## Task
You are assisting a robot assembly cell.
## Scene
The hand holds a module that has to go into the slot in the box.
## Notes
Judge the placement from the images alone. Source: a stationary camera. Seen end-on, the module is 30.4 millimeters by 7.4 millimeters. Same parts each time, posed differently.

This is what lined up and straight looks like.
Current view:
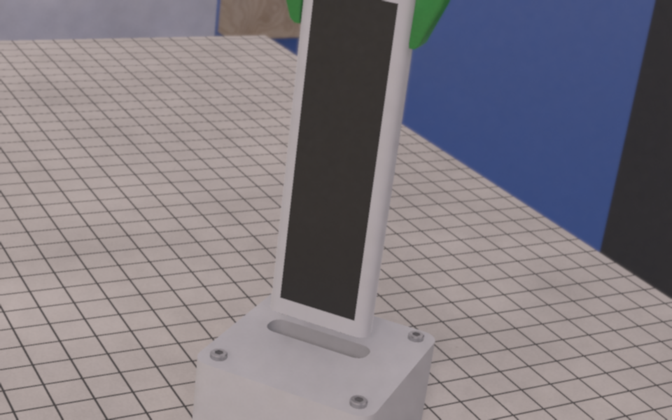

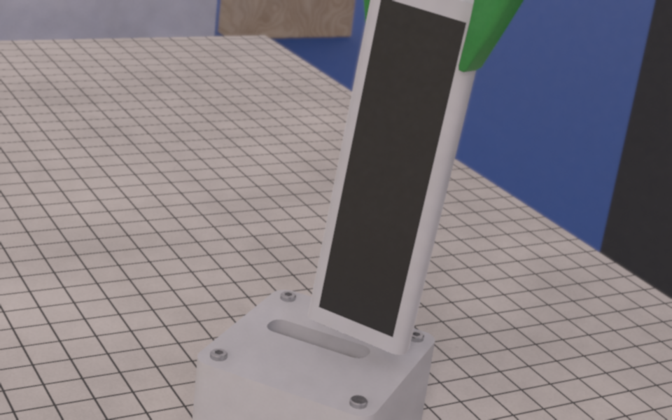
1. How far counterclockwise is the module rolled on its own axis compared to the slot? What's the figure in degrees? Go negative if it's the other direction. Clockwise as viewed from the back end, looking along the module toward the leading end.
-2
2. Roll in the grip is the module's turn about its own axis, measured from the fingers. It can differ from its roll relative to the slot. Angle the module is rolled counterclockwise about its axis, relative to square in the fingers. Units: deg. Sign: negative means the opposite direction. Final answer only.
19
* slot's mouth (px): [318, 338]
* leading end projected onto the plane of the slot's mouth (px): [354, 352]
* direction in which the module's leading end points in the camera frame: [-0.18, 0.90, 0.41]
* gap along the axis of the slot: 6 mm

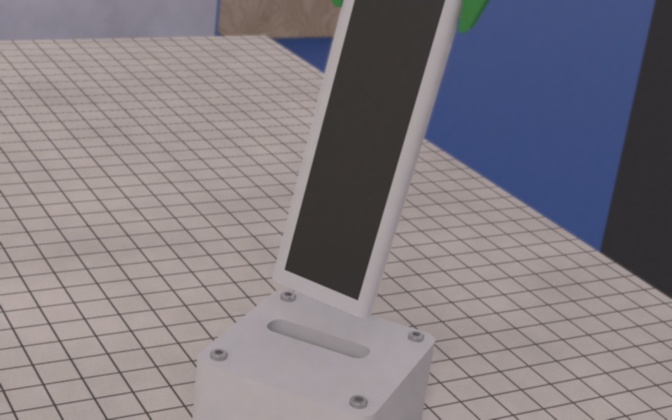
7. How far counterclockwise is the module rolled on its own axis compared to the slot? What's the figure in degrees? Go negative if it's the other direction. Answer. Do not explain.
2
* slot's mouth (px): [318, 338]
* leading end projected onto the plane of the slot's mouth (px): [316, 333]
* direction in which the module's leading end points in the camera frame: [-0.24, 0.89, 0.39]
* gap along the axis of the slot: 12 mm

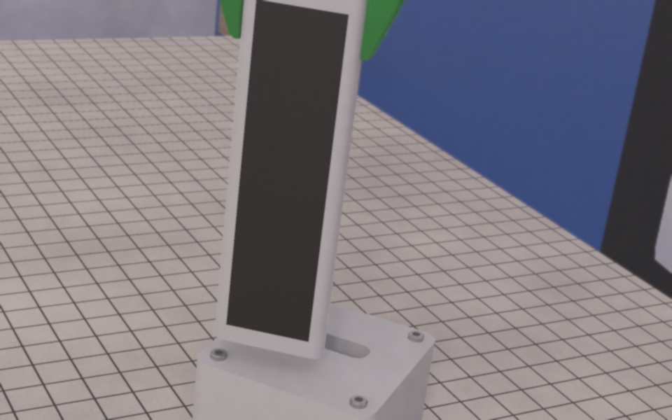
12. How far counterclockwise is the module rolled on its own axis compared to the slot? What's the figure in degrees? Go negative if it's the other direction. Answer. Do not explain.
12
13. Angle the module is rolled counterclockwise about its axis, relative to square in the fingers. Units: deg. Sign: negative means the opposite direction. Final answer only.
0
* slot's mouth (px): [318, 338]
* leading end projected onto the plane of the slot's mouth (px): [267, 358]
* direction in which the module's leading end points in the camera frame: [-0.12, 0.92, 0.38]
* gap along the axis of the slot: 5 mm
